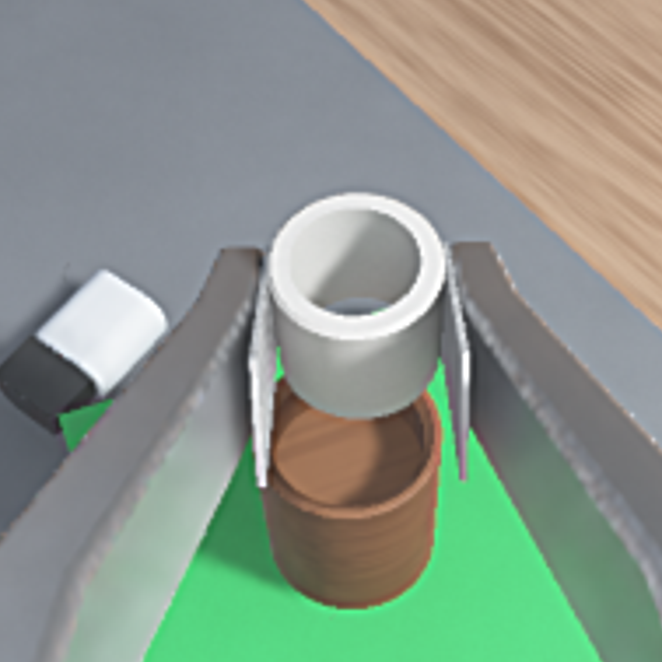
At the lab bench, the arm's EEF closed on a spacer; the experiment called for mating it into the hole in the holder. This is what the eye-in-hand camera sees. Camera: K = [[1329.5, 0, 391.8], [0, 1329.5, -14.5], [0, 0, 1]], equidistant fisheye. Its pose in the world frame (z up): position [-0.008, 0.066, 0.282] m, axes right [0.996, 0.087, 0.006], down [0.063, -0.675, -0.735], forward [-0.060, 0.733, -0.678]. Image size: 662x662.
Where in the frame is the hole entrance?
(346, 432)

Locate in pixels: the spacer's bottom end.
(360, 347)

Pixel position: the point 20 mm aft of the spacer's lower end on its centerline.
(355, 277)

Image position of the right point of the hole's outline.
(424, 429)

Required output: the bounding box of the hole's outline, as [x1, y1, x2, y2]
[269, 366, 424, 501]

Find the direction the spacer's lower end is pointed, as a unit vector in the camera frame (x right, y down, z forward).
[0.01, 0.73, 0.69]

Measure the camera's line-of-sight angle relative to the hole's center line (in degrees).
28.1 degrees

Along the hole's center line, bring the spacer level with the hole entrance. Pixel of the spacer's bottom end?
(362, 422)

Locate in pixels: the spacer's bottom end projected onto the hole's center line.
(343, 358)

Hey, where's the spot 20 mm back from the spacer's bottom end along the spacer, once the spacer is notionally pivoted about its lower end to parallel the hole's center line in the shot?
(358, 275)

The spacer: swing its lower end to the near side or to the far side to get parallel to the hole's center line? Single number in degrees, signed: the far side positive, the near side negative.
-0.7

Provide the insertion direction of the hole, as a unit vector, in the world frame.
[0.00, 0.00, -1.00]

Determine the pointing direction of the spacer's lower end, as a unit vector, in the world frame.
[0.02, 0.01, -1.00]

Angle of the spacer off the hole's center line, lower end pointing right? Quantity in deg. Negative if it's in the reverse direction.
1.0

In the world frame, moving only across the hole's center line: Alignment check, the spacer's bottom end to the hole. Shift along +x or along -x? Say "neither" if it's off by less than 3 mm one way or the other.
neither

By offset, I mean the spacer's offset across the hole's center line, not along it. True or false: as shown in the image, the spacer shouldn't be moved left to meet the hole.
False

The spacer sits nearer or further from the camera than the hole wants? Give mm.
Further, 2 mm.
